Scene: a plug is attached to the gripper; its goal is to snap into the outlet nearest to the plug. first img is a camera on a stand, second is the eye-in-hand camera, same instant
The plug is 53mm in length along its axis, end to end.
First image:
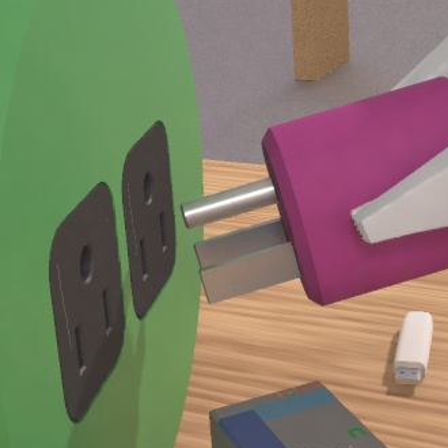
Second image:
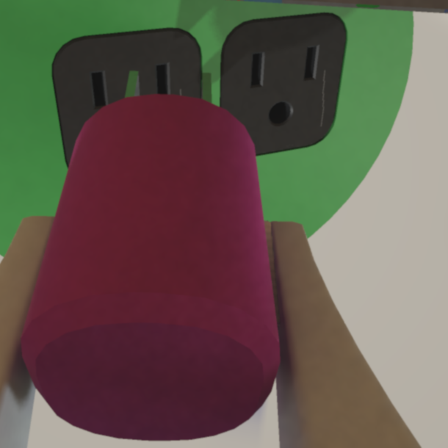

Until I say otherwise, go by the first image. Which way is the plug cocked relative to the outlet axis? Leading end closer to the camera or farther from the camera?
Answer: closer
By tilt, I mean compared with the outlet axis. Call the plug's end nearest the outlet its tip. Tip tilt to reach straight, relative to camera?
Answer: 13° away from the camera.
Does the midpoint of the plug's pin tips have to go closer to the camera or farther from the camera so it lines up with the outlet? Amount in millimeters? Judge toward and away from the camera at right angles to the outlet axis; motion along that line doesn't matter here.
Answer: farther, 3.8 mm
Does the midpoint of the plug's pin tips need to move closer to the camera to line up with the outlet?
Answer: no
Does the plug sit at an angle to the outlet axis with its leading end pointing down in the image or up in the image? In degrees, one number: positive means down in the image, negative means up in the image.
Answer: 18
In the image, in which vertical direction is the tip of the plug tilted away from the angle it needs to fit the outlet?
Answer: Down
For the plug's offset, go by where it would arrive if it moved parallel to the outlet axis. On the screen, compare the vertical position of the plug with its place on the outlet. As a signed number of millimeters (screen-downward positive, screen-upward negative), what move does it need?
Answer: -5.0 mm
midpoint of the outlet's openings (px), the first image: (151, 218)
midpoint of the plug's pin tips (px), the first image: (192, 247)
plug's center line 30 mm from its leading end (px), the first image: (355, 198)
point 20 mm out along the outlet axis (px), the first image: (259, 220)
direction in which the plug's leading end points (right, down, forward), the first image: [-0.96, 0.28, -0.01]
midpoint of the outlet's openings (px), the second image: (133, 110)
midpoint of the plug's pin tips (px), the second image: (170, 109)
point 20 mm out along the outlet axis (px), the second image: (158, 156)
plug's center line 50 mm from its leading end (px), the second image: (152, 368)
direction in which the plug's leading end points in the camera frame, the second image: [0.01, -0.67, 0.74]
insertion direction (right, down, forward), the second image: [-0.31, -0.49, 0.82]
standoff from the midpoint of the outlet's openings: 8.8 mm
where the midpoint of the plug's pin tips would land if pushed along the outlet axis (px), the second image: (158, 91)
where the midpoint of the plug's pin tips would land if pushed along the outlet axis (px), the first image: (144, 246)
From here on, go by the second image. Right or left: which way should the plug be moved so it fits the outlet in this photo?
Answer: left
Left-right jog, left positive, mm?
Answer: 5.4 mm
